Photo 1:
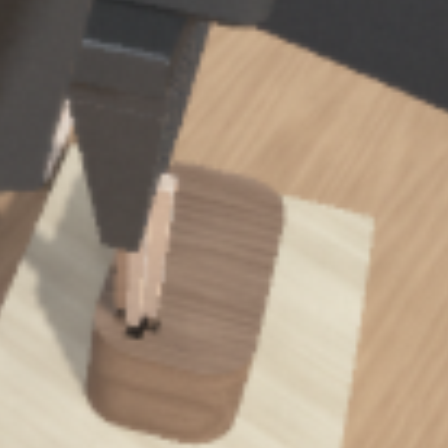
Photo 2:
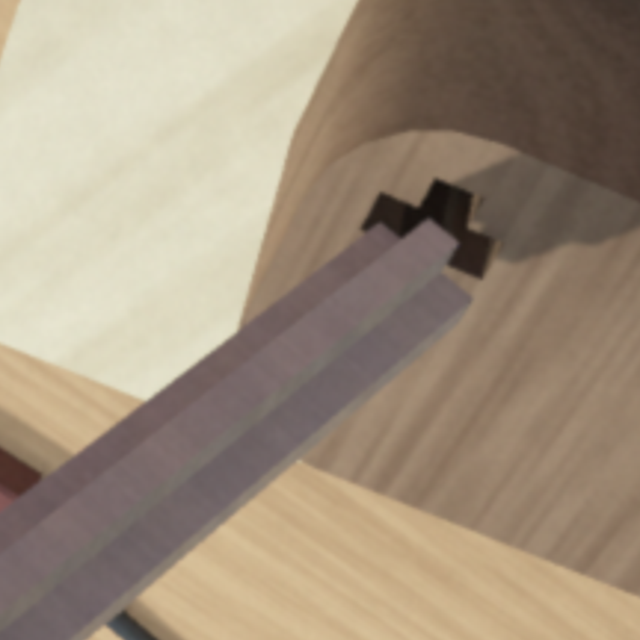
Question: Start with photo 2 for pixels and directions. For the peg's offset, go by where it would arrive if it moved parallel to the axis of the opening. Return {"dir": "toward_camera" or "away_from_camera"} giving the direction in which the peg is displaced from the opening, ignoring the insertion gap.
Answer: {"dir": "toward_camera"}

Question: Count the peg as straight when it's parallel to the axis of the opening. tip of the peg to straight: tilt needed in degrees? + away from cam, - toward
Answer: -5°

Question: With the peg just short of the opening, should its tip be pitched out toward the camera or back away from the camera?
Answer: Out toward the camera

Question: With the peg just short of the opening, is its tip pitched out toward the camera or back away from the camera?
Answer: Back away from the camera

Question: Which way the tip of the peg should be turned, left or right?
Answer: It should be turned to the left.
